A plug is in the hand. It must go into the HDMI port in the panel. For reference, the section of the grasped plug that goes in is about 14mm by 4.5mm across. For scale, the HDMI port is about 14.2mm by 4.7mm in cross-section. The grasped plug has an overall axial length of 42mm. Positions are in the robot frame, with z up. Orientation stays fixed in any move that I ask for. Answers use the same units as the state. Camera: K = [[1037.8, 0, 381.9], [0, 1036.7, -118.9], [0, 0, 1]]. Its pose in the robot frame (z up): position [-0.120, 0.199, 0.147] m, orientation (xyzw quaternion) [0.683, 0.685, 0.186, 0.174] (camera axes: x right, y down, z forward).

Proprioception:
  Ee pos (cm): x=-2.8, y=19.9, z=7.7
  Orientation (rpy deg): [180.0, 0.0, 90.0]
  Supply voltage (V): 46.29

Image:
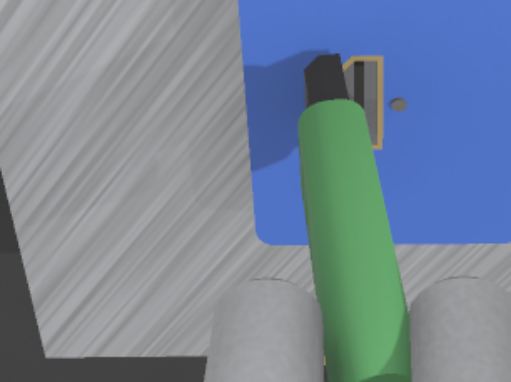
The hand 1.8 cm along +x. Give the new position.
x=-1.0, y=19.9, z=7.7
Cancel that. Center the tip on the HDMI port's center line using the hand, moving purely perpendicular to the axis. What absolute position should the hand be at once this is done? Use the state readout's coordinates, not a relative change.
x=-2.6, y=20.4, z=7.7
